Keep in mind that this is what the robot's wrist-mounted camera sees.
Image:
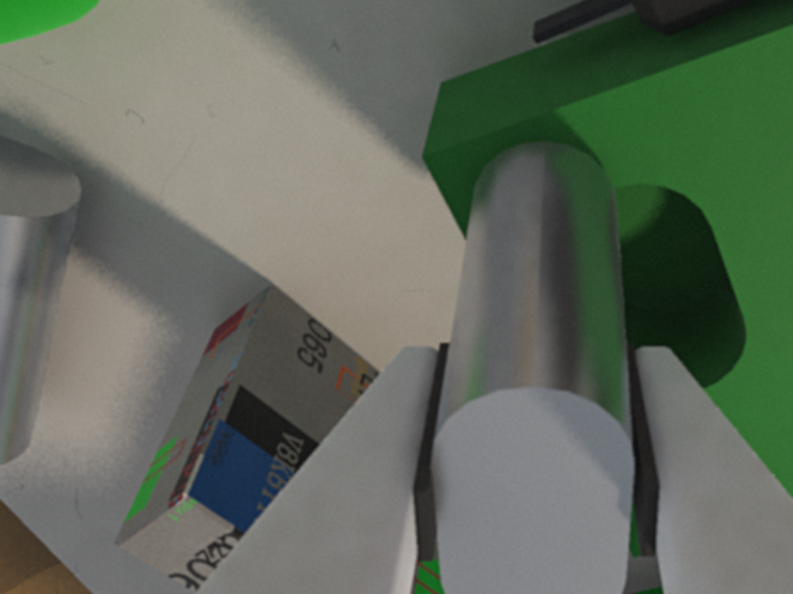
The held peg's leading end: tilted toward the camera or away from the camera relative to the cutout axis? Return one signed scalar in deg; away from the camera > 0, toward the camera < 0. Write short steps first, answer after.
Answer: Leading end at (545, 259)
50 mm back along its center line: (536, 465)
If it were straight, that would be at (536, 465)
The difference has a component of 0.0 px toward the camera
At about 5.96 px/mm, that's 0.0 / 5.96 = 0.0 mm
Its rear end leans asin(0.0 / 50) = 0° that way
So: 0

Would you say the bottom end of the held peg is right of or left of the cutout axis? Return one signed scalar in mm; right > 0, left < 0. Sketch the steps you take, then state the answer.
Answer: Leading end at (545, 259), cutout at (658, 297)
Gap along the axis ≈ 2.1 mm
Pushed straight in, it lands at (545, 253)
Its miss has a component of 111.1 px left
Scale that way ≈ 5.98 px/mm
Offset = 111.1 / 5.98 = 18.6 mm
So: -18.6

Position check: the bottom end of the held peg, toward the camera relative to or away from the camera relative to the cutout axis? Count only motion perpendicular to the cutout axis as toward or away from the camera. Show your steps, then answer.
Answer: Leading end at (545, 259), cutout at (658, 297)
Gap along the axis ≈ 2.1 mm
Pushed straight in, it lands at (545, 253)
Its miss has a component of 47.9 px toward the camera
Scale that way ≈ 5.12 px/mm
Offset = 47.9 / 5.12 = 9.4 mm
So: toward

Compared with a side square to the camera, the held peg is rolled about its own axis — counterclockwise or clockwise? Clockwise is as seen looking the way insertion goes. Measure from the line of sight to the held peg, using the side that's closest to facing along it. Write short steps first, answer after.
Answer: Across its leading end, its midline runs from (474, 257) to (614, 261)
Square to the camera, that would run from (474, 255) to (614, 263)
So it's rolled about 2° counterclockwise
So: counterclockwise

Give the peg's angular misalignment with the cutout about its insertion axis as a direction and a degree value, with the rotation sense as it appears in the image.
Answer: clockwise 23 deg

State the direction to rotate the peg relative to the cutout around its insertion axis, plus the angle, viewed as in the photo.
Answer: counterclockwise, 23°

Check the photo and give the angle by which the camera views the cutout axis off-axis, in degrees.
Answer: 33°
